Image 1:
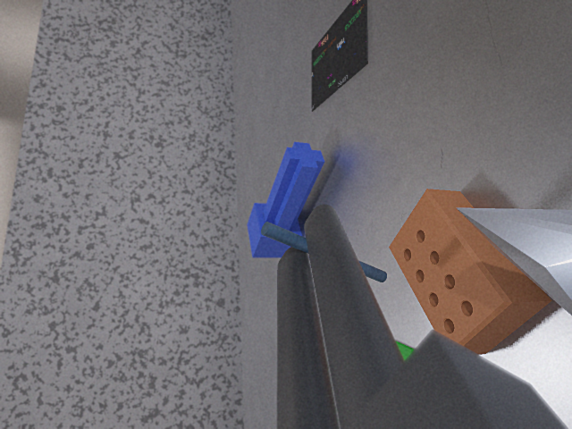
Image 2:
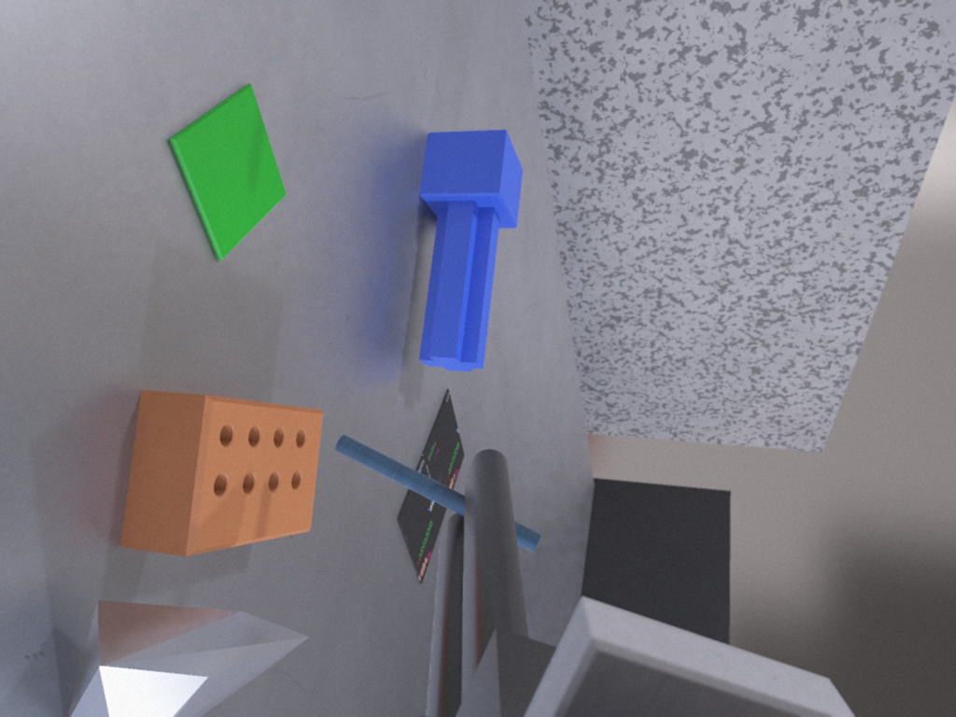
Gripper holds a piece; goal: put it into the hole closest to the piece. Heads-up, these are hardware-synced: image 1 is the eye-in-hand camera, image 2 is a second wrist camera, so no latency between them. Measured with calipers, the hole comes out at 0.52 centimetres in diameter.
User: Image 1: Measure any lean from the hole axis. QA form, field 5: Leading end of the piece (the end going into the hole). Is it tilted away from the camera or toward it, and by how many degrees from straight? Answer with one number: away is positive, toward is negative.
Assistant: 14°

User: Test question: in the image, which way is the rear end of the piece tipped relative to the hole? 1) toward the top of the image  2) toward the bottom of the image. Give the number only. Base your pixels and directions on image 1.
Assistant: 1

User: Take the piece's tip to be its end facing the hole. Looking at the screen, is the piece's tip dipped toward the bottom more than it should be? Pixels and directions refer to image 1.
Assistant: Yes

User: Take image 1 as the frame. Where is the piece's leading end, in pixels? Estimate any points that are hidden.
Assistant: x=382, y=276

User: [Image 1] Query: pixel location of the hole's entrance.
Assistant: x=419, y=276

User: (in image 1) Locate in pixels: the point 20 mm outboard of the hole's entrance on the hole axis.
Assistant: x=378, y=276

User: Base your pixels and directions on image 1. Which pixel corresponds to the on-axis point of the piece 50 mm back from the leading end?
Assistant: x=281, y=235

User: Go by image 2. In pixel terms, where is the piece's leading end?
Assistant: x=340, y=442

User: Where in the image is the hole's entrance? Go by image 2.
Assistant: x=279, y=437

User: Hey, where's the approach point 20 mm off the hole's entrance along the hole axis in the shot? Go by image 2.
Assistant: x=347, y=443

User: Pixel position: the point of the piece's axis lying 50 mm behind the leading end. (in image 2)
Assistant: x=512, y=530

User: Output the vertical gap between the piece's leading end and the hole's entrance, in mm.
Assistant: 17.9 mm

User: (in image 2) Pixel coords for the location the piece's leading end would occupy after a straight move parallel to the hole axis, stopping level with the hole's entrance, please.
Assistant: x=279, y=437

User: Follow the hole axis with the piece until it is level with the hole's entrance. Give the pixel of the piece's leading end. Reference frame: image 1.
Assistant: x=419, y=276

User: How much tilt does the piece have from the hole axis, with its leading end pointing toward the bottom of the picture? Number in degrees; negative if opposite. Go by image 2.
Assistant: -21
